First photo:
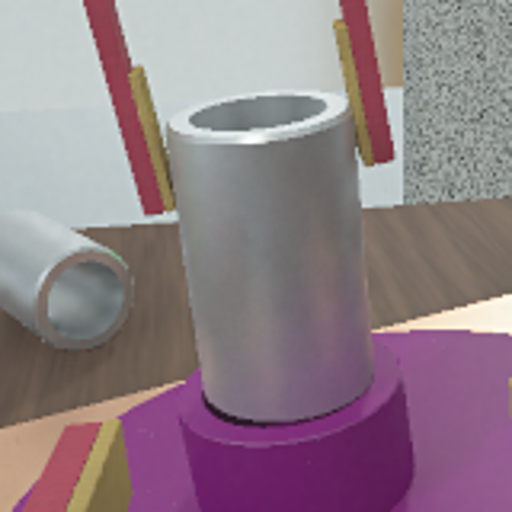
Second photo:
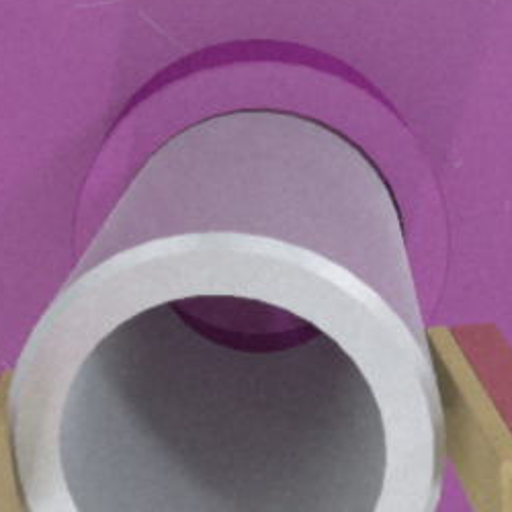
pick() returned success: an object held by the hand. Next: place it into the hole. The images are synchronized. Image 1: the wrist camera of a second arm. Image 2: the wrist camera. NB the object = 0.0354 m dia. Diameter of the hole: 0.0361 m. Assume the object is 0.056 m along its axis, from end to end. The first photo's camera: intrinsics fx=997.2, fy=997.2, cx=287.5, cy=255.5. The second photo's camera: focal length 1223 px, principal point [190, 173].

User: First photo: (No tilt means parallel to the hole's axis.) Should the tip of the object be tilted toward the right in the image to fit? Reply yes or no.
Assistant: yes
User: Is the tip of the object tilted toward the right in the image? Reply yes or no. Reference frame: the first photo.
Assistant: no
